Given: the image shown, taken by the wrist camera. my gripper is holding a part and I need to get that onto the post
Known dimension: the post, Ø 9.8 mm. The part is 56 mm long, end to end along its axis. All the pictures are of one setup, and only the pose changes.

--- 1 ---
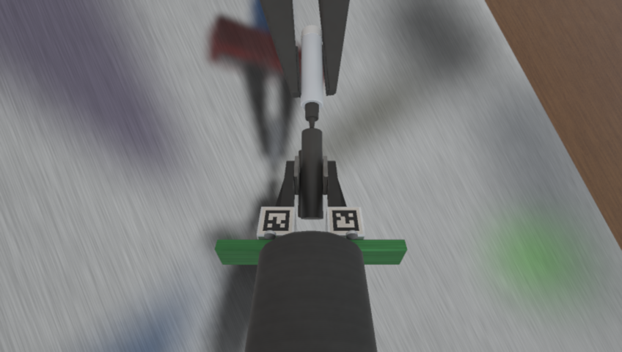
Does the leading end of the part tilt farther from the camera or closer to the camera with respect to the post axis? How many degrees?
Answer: 0 degrees

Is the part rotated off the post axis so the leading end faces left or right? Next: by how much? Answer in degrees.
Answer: 0 degrees
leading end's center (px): (311, 132)
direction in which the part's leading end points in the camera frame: [0.00, -0.96, 0.26]

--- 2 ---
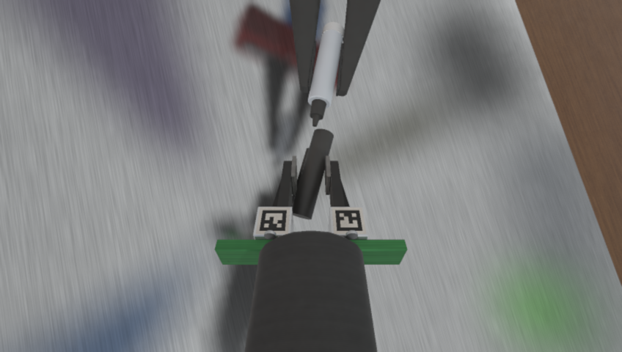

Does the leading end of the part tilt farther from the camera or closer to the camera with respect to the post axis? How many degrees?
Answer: 0 degrees

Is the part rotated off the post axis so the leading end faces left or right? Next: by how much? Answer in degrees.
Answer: right, 5 degrees
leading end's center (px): (323, 133)
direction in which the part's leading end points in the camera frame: [0.26, -0.92, 0.28]

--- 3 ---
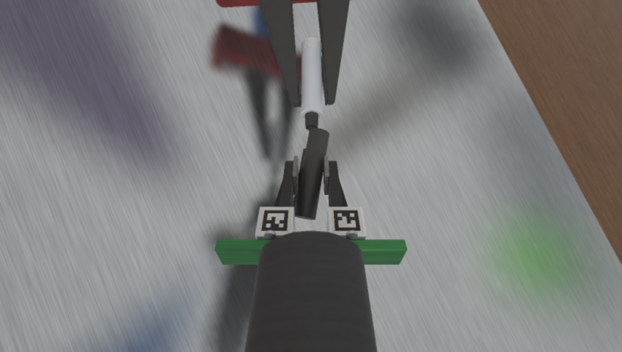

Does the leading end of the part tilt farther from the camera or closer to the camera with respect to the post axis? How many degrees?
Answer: 0 degrees

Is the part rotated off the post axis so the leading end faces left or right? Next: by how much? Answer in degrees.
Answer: right, 10 degrees
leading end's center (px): (319, 132)
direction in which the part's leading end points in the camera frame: [0.17, -0.95, 0.25]

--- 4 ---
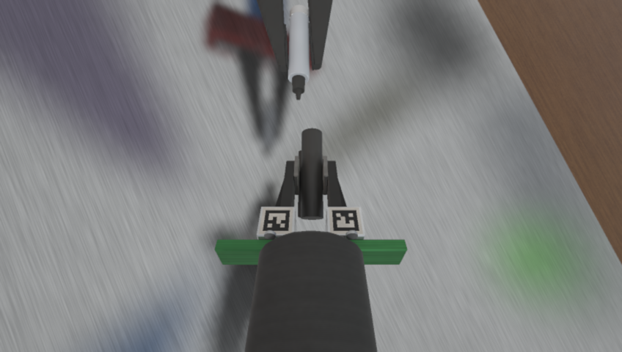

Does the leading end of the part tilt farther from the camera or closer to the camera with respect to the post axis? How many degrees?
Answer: farther, 2 degrees

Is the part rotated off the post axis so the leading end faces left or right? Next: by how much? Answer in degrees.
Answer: 0 degrees
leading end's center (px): (311, 132)
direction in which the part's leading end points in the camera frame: [0.00, -0.95, 0.30]

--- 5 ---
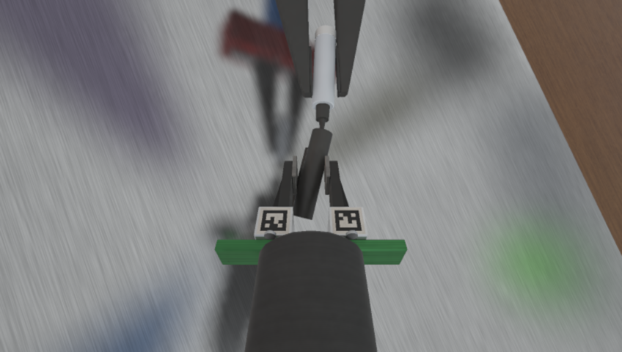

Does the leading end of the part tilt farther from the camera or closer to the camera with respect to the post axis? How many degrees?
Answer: closer, 3 degrees

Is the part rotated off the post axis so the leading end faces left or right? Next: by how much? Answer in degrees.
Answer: right, 11 degrees
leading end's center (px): (322, 132)
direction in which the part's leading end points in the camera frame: [0.24, -0.95, 0.19]

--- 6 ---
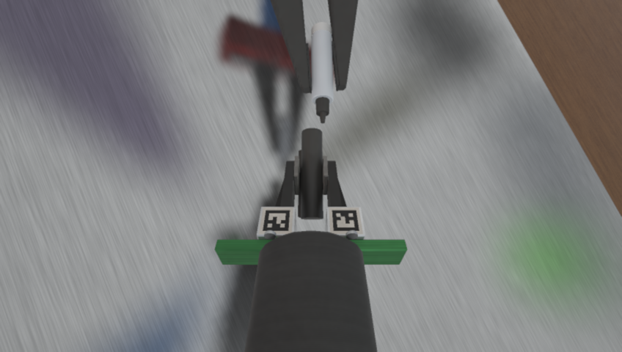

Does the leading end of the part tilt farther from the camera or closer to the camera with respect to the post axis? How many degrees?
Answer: 0 degrees

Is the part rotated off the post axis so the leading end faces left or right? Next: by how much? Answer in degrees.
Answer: 0 degrees
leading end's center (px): (311, 132)
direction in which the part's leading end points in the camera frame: [0.00, -0.96, 0.26]

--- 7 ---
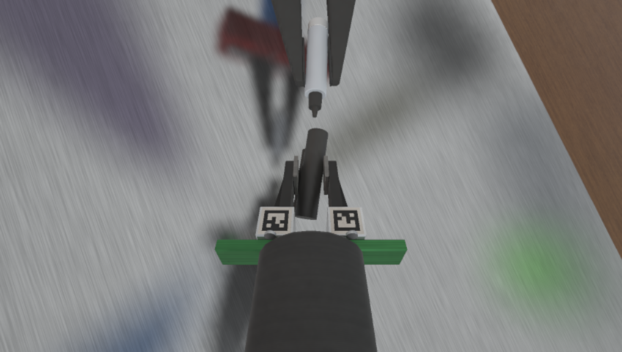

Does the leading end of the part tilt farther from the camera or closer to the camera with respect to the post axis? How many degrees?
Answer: 0 degrees

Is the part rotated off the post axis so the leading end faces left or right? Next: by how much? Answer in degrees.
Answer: right, 6 degrees
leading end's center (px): (318, 132)
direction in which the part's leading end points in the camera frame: [0.14, -0.95, 0.27]

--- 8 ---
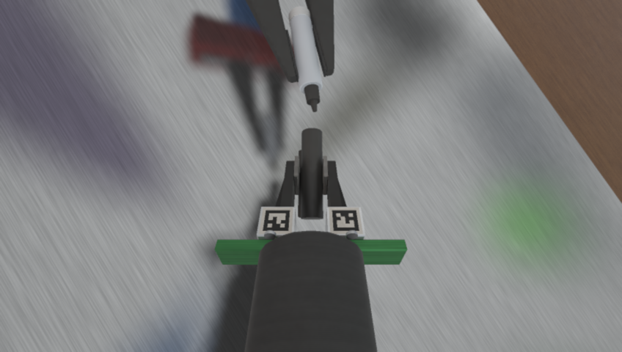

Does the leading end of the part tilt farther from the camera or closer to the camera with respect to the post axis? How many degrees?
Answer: farther, 1 degree

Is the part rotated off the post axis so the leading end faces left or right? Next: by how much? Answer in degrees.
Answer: right, 8 degrees
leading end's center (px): (311, 132)
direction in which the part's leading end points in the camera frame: [0.00, -0.96, 0.26]
